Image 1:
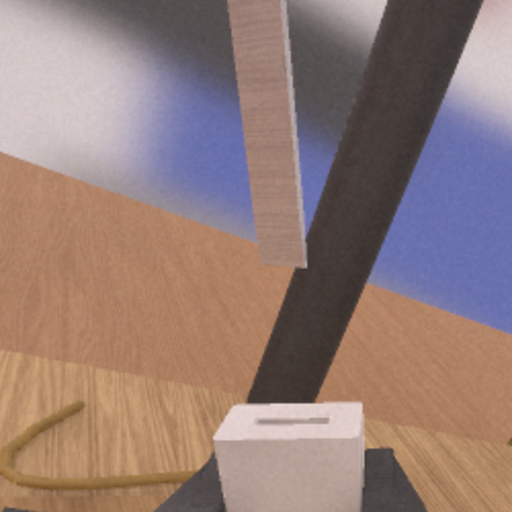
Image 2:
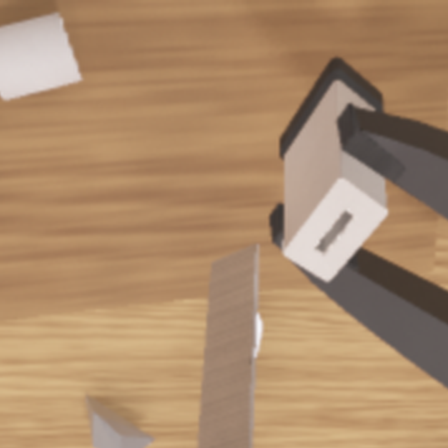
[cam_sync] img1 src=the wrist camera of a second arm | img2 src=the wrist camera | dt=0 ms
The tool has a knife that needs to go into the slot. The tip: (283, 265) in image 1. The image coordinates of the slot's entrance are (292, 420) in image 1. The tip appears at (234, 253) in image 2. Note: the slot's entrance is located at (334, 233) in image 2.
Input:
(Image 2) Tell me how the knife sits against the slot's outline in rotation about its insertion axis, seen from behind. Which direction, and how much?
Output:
Clockwise, 30 degrees
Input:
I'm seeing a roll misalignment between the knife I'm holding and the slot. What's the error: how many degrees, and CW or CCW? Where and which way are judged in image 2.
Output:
30° CW
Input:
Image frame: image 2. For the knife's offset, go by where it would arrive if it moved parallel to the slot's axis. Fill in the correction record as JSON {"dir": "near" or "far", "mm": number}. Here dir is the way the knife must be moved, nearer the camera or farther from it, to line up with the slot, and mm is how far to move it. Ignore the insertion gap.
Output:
{"dir": "far", "mm": 11}
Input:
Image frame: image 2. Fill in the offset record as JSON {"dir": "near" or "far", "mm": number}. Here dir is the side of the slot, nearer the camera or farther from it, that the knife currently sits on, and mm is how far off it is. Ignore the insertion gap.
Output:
{"dir": "near", "mm": 11}
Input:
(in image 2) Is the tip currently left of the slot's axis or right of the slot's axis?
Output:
left
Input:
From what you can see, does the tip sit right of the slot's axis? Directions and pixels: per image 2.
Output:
no
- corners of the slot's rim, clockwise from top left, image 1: (258, 417), (328, 415), (326, 422), (254, 424)
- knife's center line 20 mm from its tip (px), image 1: (271, 152)
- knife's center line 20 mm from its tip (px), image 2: (231, 322)
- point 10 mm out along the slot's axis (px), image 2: (335, 262)
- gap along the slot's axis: 22 mm
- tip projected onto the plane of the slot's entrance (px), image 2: (238, 186)
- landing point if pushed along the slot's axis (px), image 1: (294, 371)
